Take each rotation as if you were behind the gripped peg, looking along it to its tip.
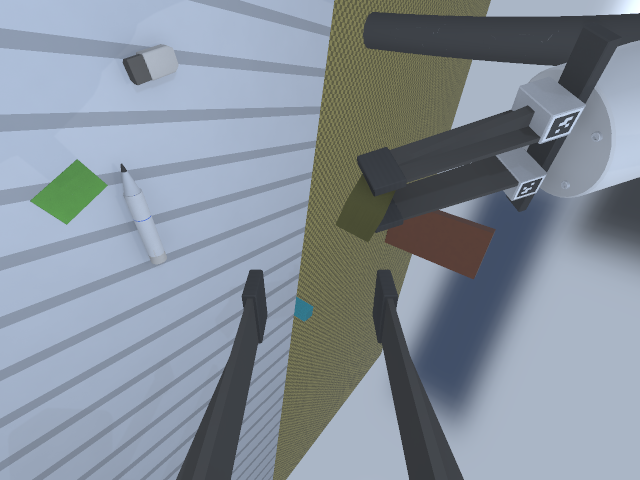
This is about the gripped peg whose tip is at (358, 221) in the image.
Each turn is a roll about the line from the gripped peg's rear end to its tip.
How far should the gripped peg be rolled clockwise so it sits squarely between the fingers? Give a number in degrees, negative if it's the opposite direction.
+21
